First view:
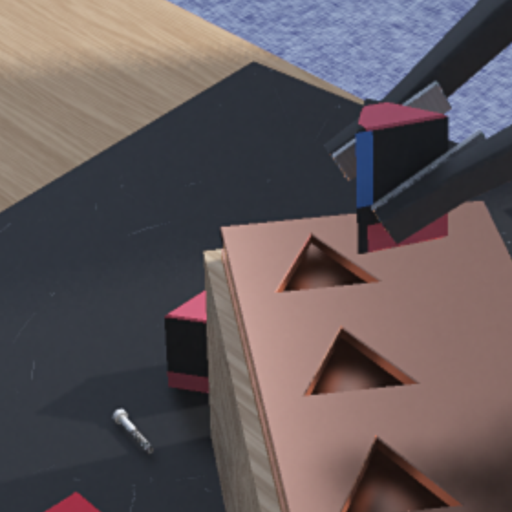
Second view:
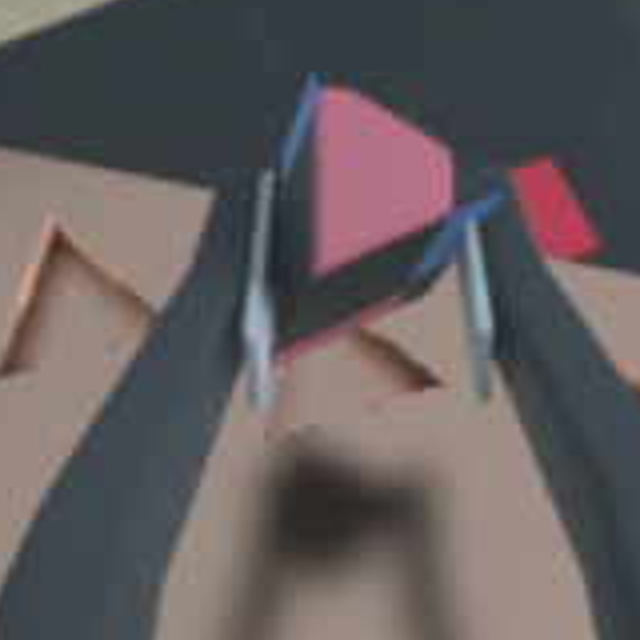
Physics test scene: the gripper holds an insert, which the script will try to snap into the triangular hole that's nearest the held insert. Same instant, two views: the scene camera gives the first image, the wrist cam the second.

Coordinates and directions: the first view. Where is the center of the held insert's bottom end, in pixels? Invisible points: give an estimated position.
[390, 236]
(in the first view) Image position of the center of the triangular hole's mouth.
[354, 367]
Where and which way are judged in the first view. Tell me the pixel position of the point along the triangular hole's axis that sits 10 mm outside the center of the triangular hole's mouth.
[355, 342]
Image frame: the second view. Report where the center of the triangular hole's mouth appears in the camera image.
[338, 361]
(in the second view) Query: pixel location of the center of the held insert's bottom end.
[319, 288]
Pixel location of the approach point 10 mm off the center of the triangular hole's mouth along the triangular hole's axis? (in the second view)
[338, 340]
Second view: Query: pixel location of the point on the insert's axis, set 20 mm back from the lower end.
[349, 232]
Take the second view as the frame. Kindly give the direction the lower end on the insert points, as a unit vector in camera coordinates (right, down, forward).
[-0.23, 0.44, 0.87]
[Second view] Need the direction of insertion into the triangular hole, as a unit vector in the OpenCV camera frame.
[-0.03, 0.49, 0.87]
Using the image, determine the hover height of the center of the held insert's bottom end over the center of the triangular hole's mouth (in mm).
50.1 mm
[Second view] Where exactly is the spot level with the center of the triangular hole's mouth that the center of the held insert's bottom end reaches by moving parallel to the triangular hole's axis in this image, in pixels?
[319, 405]
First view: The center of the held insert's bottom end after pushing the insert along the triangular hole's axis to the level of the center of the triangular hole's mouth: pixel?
[384, 367]
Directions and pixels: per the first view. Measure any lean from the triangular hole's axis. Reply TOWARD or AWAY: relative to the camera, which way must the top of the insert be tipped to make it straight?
TOWARD
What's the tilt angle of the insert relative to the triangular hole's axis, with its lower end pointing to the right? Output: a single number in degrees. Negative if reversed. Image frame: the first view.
2
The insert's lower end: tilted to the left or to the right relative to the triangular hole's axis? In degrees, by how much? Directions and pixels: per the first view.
Right, 2°
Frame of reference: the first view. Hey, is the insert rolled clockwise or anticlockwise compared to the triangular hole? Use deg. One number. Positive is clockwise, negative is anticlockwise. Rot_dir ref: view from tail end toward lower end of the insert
-13
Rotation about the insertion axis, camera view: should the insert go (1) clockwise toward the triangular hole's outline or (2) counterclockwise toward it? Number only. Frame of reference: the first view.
1
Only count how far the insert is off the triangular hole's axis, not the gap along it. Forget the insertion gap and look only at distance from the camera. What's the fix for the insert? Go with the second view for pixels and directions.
Move it away from the camera.
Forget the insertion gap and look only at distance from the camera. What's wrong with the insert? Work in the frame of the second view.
Too close to the camera.
